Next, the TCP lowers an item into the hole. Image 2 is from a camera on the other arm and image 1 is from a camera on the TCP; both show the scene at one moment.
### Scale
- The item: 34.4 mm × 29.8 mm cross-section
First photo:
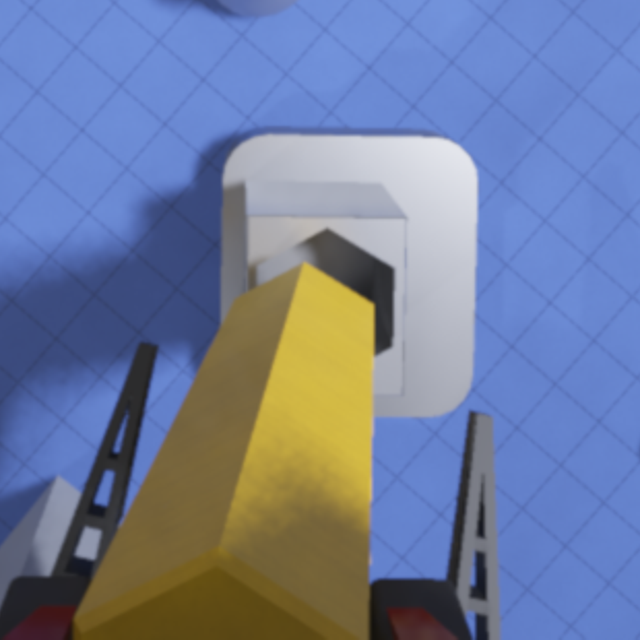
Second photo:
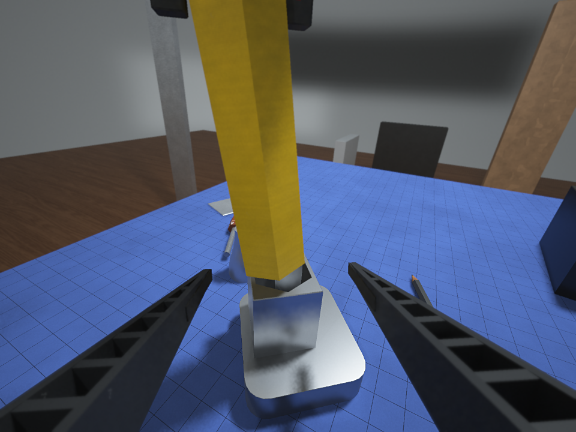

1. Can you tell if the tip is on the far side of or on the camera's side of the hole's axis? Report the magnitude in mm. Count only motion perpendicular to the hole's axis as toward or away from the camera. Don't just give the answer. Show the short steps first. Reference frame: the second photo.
The second photo: tip at [273, 261], hole at [281, 270]
The first photo: tip at [303, 340], hole at [325, 306]
Let g be the gap along the axis, d the offset away from the second photo's camera, and s the offset to the right in the second photo
s ≈ -4.5 mm
In the second photo it looks 4.4 mm out along the axis: 0.78 g + 0.62 d + 0.01 s = 4.4
In the first photo it looks 5.5 mm out along the axis: 0.3 g - 0.84 d + 0.45 s = 5.5
Solving: g = 10.0 mm, d = -5.4 mm
Answer: 5.4 mm to the camera's side
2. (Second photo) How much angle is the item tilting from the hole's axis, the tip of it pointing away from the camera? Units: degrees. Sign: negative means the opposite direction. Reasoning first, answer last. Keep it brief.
If it were straight, the item would be seen about 53° from end-on
It's seen about 53° from end-on
Its tail end leans 53 - 53 = 0°
Answer: 0
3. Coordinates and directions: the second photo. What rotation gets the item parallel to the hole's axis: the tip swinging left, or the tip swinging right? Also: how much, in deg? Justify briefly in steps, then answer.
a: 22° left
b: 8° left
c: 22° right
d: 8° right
Tip at [273, 261]
50 mm back along its center line: [260, 170]
If it were straight, that would be at [275, 169]
The difference has a component of 15.1 px left
At about 2.27 px/mm, that's 15.1 / 2.27 = 6.7 mm
Its tail end leans asin(6.7 / 50) = 8° that way, so its tip points right
Answer: b
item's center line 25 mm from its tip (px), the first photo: [294, 380]
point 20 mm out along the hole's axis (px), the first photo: [333, 335]
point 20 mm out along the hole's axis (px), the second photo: [282, 240]
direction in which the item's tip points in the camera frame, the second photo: [0.09, 0.89, 0.45]
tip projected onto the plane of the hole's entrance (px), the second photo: [273, 276]
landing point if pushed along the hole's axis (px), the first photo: [300, 325]
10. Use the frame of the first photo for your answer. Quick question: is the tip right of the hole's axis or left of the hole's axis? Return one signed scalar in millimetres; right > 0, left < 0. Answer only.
-6.4
